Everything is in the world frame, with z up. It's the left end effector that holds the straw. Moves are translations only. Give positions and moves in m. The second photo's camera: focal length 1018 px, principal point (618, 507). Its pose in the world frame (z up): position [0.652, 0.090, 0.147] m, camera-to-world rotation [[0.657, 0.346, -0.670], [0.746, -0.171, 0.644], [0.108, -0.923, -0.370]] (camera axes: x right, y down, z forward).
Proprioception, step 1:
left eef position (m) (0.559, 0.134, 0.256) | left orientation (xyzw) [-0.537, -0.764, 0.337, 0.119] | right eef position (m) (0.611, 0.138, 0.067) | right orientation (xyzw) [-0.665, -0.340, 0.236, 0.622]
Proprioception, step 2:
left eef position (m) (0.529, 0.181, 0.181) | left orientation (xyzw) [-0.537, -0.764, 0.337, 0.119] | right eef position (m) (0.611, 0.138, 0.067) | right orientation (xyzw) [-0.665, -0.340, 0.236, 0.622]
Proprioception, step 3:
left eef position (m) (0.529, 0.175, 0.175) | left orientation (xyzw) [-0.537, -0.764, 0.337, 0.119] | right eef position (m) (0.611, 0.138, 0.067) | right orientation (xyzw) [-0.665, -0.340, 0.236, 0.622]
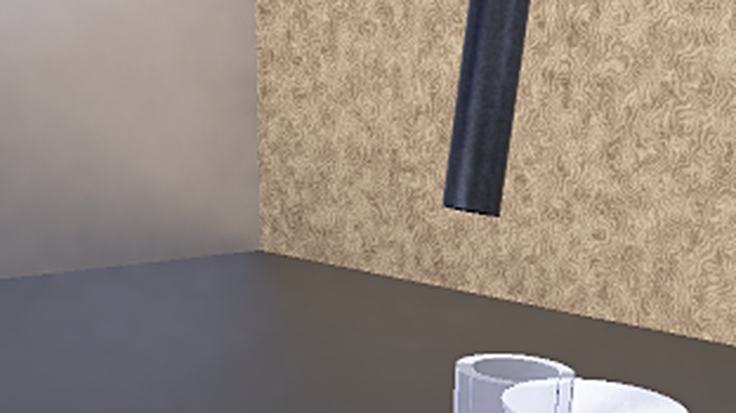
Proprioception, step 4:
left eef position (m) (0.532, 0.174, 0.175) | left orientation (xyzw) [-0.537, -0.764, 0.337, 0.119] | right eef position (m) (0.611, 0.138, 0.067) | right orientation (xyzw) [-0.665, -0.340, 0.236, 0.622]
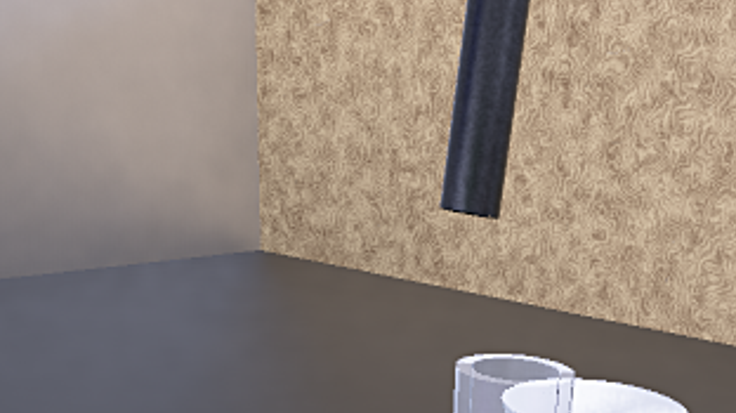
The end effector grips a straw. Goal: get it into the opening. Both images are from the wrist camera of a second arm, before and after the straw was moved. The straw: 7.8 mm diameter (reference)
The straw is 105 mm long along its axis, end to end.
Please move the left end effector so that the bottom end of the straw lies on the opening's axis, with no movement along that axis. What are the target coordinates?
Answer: (0.540, 0.177, 0.175)
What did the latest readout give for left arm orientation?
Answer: [-0.537, -0.764, 0.337, 0.119]
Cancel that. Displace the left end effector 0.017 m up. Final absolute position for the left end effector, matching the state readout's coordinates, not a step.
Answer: (0.532, 0.174, 0.192)
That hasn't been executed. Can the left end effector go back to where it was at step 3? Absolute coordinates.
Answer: (0.529, 0.175, 0.175)
